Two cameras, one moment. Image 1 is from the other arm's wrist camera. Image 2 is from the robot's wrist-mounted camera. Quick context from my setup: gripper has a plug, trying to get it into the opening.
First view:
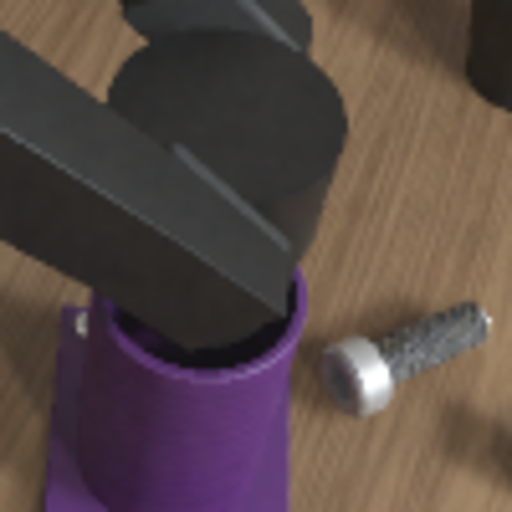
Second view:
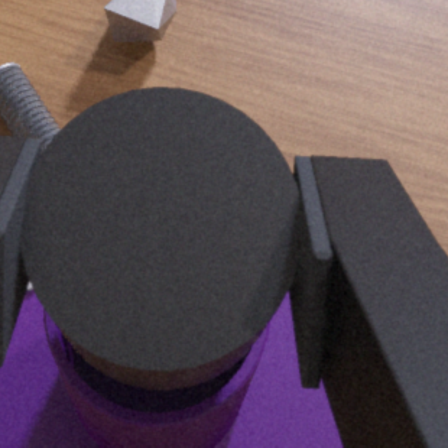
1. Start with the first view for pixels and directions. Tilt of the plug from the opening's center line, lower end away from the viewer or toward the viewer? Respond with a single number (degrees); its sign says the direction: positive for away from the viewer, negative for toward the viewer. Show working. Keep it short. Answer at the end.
Lower end at (200, 286)
30 mm back along its center line: (220, 160)
If it were straight, that would be at (225, 162)
The difference has a component of 1.4 px away from the viewer
At about 5.35 px/mm, that's 1.4 / 5.35 = 0.3 mm
Its top leans asin(0.3 / 30) = 1° that way, so its lower end points toward the viewer
So: -1
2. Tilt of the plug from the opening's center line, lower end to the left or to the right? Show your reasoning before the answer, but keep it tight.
Lower end at (200, 286)
30 mm back along its center line: (220, 160)
If it were straight, that would be at (225, 162)
The difference has a component of 5.9 px to the left
At about 7.15 px/mm, that's 5.9 / 7.15 = 0.8 mm
Its top leans asin(0.8 / 30) = 2° that way, so its lower end points to the right
So: Right
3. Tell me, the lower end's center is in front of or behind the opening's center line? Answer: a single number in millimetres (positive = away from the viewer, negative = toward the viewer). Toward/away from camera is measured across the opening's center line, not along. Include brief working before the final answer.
The first view: lower end at (200, 286), opening at (200, 287)
The second view: lower end at (164, 297), opening at (157, 299)
Let g be the gap along the axis, d the offset away from the first view's camera, and s the offset to the right in the first view
s ≈ 0.0 mm
In the first view it looks 0.1 mm out along the axis: 0.59 g + 0.81 d = 0.1
In the second view it looks 1.1 mm across the axis (right is positive): -0.99 d + 0.12 s = 1.1
Solving: g = 1.7 mm, d = -1.1 mm
So: -1.1
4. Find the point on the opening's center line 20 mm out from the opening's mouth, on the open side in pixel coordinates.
(216, 208)
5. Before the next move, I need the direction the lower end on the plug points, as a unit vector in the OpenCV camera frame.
[-0.01, 0.52, 0.86]
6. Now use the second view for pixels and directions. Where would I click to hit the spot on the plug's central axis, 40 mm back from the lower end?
(161, 218)
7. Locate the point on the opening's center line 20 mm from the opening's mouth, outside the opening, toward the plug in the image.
(157, 261)
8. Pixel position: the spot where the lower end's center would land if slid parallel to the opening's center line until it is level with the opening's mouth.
(164, 300)
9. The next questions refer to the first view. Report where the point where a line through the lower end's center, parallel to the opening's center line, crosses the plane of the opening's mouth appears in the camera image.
(199, 292)
